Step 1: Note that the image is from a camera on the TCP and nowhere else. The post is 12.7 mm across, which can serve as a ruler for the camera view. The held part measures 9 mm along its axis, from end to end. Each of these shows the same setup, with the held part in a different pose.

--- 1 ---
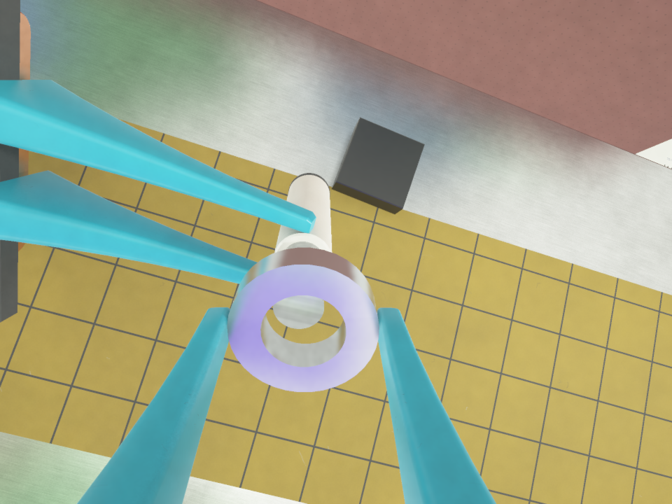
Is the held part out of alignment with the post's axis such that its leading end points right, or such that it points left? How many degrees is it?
0 degrees
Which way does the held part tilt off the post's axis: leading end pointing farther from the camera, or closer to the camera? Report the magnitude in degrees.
0 degrees
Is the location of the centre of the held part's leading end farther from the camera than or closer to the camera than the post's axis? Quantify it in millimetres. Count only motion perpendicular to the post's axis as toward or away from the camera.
2.1 mm closer
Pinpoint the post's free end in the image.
(298, 307)
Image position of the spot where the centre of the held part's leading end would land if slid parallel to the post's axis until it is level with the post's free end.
(305, 300)
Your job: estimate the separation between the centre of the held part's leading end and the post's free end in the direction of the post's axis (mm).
4.9

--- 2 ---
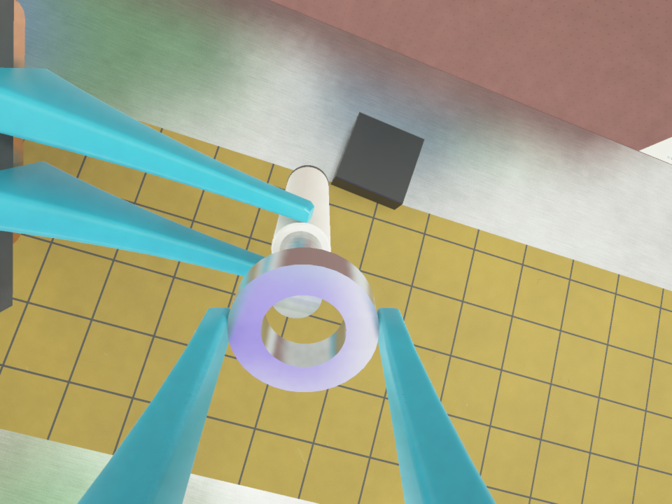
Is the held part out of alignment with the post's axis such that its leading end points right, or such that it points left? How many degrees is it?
0 degrees
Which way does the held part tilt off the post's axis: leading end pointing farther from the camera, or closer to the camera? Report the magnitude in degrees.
0 degrees
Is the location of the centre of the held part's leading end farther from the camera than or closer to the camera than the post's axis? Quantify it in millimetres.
1.3 mm farther
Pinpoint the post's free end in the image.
(296, 296)
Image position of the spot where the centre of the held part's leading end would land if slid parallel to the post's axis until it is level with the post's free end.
(305, 301)
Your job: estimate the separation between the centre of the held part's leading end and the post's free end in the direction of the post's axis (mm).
4.3

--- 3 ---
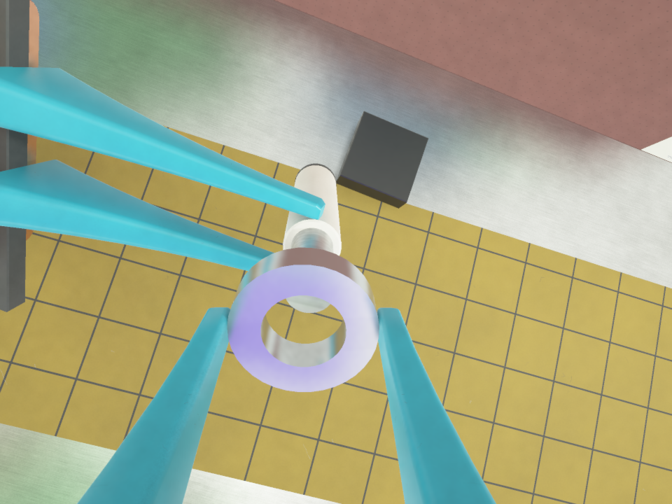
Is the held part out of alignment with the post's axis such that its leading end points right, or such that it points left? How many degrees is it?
0 degrees
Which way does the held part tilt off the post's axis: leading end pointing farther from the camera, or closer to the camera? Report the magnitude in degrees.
0 degrees
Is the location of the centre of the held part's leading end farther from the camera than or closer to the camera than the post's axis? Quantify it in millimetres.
1.6 mm farther
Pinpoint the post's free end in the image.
(309, 291)
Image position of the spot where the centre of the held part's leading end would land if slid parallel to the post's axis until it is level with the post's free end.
(306, 296)
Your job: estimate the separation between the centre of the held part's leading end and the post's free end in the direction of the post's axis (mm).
6.7

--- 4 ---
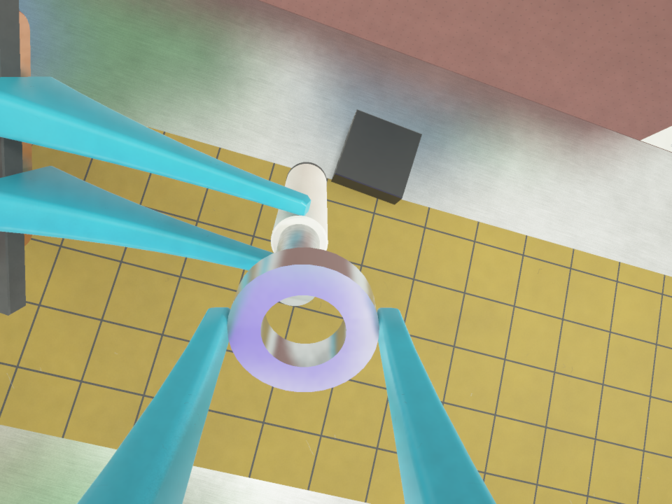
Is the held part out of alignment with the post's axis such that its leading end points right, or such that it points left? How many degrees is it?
0 degrees
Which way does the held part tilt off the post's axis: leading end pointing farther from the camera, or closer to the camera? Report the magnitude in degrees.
0 degrees
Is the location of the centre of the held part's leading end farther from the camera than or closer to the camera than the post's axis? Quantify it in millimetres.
1.1 mm farther
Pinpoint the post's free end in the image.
(294, 284)
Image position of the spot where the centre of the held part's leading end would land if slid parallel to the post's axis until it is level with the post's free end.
(306, 289)
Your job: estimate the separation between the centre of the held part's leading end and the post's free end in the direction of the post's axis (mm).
10.4

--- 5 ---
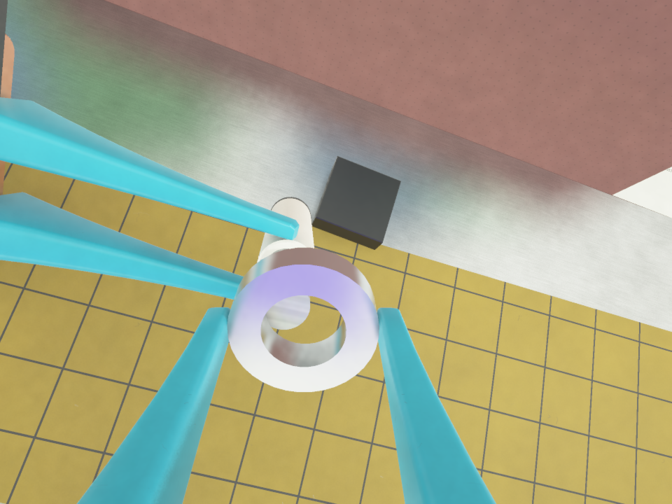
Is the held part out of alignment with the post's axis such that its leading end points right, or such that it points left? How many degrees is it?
3 degrees right
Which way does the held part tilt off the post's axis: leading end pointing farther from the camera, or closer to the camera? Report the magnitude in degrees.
7 degrees closer
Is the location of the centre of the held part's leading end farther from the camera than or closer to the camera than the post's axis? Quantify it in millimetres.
0.2 mm farther
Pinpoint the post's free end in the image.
(283, 305)
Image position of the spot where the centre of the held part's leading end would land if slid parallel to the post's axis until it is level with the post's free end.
(304, 306)
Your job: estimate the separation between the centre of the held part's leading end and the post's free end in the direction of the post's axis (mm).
2.4

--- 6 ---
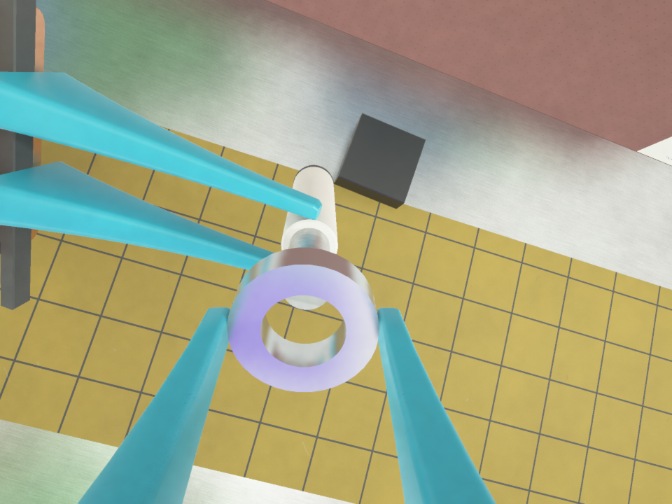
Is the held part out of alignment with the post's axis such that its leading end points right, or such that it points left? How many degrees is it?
0 degrees
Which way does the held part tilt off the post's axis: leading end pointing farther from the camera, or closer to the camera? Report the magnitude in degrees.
0 degrees
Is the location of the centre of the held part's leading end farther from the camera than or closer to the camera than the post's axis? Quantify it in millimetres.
0.0 mm
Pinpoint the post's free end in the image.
(306, 288)
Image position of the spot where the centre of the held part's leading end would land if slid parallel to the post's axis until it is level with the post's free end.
(306, 288)
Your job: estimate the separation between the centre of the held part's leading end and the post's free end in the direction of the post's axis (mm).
10.8

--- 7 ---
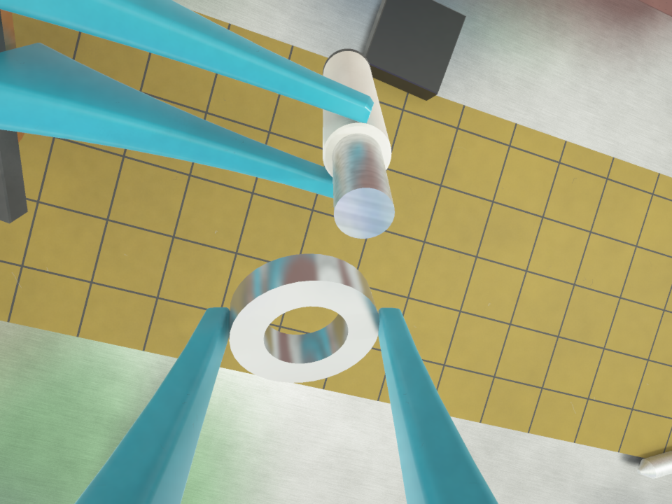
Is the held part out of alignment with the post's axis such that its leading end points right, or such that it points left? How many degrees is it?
9 degrees left
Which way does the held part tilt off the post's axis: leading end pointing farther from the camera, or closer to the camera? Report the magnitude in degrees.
1 degree closer
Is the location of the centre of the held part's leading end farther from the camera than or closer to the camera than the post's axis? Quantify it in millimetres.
23.9 mm farther
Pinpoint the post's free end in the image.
(364, 214)
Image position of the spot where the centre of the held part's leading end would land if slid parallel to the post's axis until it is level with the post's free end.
(302, 298)
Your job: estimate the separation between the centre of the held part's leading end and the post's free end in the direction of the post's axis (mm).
3.2

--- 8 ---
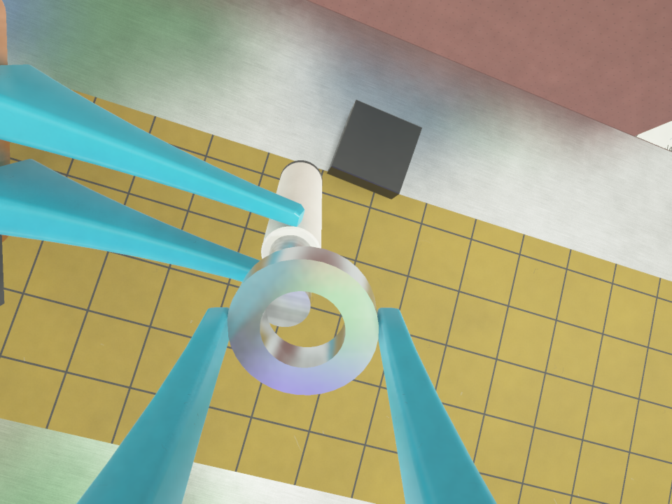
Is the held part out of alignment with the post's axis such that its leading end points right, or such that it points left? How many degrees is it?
4 degrees right
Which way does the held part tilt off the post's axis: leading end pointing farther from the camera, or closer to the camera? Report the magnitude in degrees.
8 degrees farther
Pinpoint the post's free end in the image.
(284, 305)
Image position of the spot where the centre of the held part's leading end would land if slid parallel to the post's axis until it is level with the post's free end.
(306, 306)
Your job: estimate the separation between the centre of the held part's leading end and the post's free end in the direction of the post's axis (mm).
2.6
